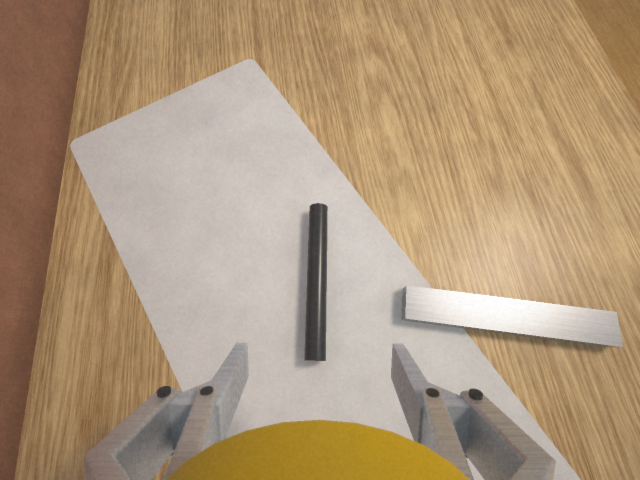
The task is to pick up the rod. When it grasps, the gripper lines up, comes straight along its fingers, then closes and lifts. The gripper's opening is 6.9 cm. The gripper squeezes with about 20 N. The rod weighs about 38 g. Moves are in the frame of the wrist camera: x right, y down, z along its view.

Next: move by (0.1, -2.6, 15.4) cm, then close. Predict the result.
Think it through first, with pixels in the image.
Open fingertips: (284, 272) and (356, 272)
Their height above the table: 0.9 cm
Way in: clear.
The fingers overlap it by 1.6 cm from their tips.
Width at the pads: 1.8 cm
Once gripped, the pads press on it head-on.
Weight: about 38 g
Center of mass: (316, 277)
The pads can hold that.
Answer: It's held firmly, and lifts cleanly.

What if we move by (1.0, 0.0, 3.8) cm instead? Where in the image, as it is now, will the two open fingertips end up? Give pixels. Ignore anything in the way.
(278, 335) and (393, 336)

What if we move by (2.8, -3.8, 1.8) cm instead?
(306, 276) and (435, 277)

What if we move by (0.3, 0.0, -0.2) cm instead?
(253, 361) and (399, 362)

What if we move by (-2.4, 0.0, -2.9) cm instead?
(169, 387) and (346, 389)

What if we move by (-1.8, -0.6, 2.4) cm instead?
(225, 332) and (349, 333)

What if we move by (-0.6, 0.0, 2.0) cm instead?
(246, 345) and (372, 346)

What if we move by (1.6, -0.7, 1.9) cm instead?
(284, 333) and (412, 335)

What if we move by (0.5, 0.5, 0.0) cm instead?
(257, 369) and (401, 370)
